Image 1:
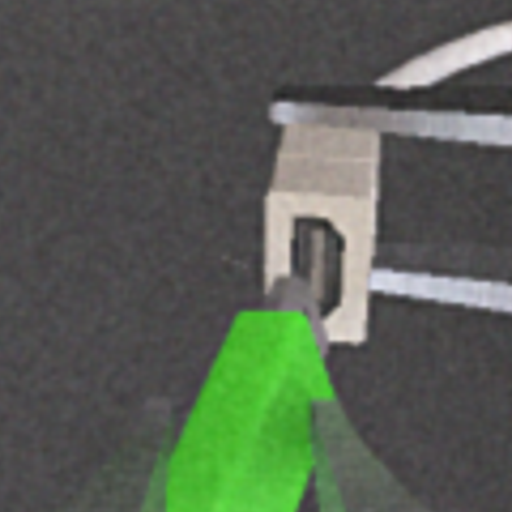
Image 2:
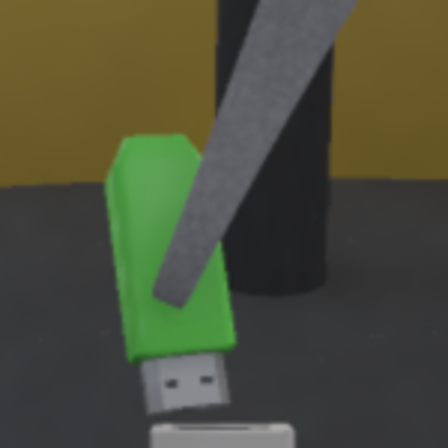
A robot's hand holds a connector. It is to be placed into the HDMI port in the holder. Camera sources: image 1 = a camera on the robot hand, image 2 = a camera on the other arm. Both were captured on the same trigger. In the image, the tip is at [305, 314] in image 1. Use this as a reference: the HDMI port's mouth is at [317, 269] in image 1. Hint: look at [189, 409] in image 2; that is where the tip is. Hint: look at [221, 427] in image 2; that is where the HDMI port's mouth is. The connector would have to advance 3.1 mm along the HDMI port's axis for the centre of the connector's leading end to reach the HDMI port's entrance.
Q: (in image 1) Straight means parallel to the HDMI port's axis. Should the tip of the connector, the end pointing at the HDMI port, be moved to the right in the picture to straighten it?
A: No
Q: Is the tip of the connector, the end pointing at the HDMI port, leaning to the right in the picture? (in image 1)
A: Yes
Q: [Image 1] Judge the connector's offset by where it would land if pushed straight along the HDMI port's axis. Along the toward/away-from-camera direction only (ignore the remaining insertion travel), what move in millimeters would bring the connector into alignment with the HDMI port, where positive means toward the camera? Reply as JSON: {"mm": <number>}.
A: {"mm": 5.4}
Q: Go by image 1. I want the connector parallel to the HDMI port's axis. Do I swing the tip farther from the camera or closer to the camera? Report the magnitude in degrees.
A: 9 deg farther
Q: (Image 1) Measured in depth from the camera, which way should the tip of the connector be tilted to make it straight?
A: Away from the camera
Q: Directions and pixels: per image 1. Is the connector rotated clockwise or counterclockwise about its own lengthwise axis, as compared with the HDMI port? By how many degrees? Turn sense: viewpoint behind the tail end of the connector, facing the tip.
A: 16 deg counterclockwise
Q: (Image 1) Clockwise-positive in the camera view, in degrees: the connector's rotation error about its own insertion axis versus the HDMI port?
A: -16°
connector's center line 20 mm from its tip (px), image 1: [262, 417]
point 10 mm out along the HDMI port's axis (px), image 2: [220, 368]
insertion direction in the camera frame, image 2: [0.01, 0.99, 0.11]
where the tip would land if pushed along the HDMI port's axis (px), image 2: [189, 427]
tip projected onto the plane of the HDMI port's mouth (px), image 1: [307, 301]
